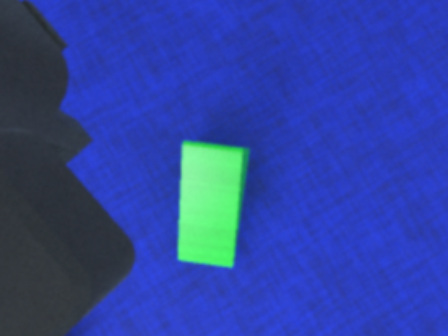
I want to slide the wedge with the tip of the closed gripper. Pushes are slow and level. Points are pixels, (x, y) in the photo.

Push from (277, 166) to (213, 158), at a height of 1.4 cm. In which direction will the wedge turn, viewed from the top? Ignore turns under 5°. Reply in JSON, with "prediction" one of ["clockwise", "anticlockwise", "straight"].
{"prediction": "anticlockwise"}

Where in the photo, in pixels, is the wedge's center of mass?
(213, 187)

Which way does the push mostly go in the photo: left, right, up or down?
left
